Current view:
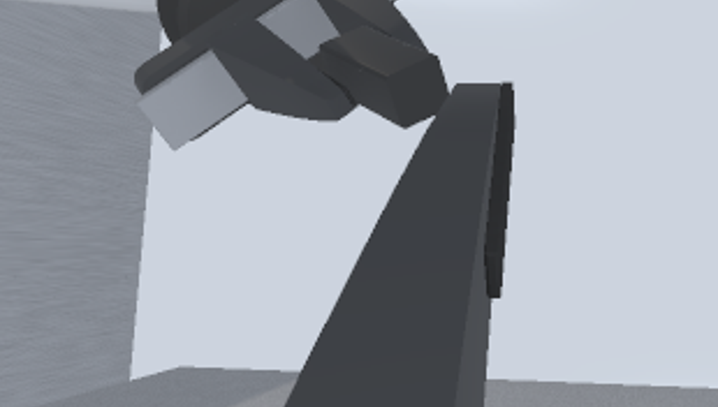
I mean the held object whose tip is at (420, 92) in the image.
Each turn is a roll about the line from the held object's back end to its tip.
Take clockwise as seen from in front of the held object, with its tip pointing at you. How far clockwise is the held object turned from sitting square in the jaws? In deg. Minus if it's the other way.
14

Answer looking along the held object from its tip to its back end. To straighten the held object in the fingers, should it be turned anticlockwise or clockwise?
anticlockwise
